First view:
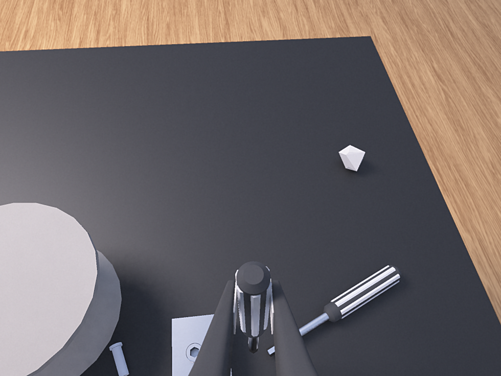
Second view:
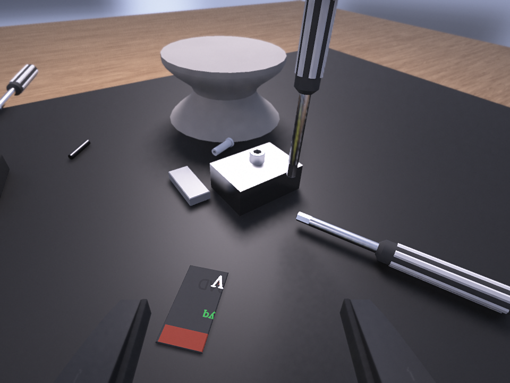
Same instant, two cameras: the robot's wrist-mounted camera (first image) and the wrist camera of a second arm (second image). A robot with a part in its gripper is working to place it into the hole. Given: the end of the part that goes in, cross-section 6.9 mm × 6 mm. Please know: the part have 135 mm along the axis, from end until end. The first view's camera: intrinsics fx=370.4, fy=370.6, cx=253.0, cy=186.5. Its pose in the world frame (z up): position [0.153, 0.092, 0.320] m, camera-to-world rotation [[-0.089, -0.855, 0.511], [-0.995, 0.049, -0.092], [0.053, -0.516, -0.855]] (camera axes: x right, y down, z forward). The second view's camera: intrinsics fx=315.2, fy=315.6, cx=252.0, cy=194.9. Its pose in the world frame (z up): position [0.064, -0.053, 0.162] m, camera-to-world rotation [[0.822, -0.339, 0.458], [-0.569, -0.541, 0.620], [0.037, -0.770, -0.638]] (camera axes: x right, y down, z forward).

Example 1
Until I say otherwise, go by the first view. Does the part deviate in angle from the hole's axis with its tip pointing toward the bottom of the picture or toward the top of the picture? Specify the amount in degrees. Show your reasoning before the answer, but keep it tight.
Tip at (253, 348)
50 mm back along its center line: (253, 329)
If it were straight, that would be at (257, 336)
The difference has a component of 7.1 px toward the top of the picture
At about 1.77 px/mm, that's 7.1 / 1.77 = 4.0 mm
Its tail end leans asin(4.0 / 50) = 5° that way, so its tip points toward the bottom of the picture
=> down, 5°
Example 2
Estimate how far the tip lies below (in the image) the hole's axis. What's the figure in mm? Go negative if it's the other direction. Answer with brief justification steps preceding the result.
Tip at (253, 348), hole at (194, 352)
Gap along the axis ≈ 3.6 mm
Pushed straight in, it lands at (253, 349)
Its miss has a component of 3.2 px toward the top of the picture
Scale that way ≈ 1.52 px/mm
Offset = 3.2 / 1.52 = 2.1 mm
=> -2.1
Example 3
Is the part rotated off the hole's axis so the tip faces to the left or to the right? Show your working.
Tip at (253, 348)
50 mm back along its center line: (253, 329)
If it were straight, that would be at (257, 336)
The difference has a component of 4.4 px to the left
At about 1.66 px/mm, that's 4.4 / 1.66 = 2.7 mm
Its tail end leans asin(2.7 / 50) = 3° that way, so its tip points to the right
=> right
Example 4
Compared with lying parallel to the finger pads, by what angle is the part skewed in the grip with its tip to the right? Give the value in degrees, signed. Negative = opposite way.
0
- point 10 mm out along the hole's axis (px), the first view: (193, 350)
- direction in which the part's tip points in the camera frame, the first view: [0.00, 0.58, 0.81]
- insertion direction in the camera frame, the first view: [-0.05, 0.52, 0.85]
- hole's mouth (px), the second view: (257, 151)
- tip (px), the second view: (290, 175)
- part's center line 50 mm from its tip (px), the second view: (303, 103)
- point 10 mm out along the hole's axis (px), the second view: (258, 140)
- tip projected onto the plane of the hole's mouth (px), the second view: (290, 179)
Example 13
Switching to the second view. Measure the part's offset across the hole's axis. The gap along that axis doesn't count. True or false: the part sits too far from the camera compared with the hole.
False
